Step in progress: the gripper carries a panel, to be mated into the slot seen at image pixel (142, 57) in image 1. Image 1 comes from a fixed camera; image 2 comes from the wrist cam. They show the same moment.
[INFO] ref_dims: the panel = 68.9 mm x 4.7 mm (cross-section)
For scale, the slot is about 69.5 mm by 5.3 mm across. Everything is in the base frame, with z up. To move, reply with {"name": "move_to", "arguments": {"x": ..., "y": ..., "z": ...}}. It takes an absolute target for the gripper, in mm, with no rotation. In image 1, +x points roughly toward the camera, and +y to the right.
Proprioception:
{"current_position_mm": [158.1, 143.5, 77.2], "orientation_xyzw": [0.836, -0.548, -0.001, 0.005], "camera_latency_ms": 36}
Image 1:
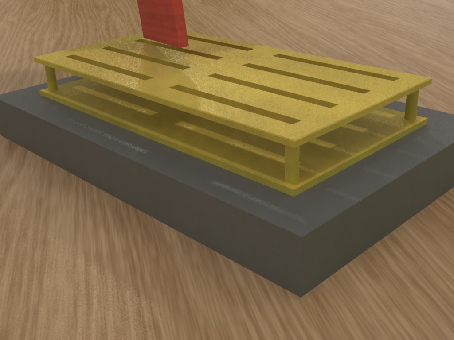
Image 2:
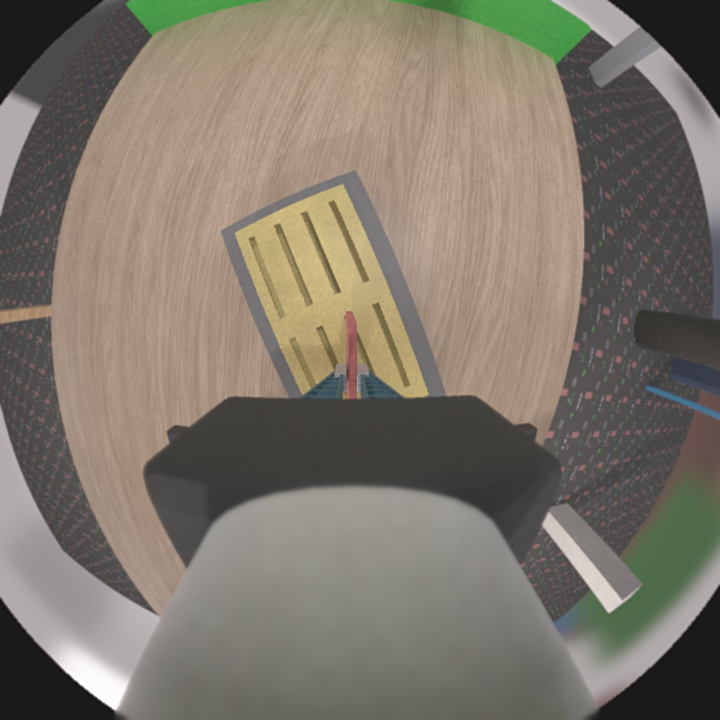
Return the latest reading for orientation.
[0.836, -0.548, -0.001, 0.005]
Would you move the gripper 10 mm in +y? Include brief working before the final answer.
Now at [158.1, 143.5, 77.2]
Move by [0.0, 10.0, 0.0]
x: 158.1 + 0.0 = 158.1
y: 143.5 + 10.0 = 153.5
z: 77.2 + 0.0 = 77.2
Answer: {"name": "move_to", "arguments": {"x": 158.1, "y": 153.5, "z": 77.2}}
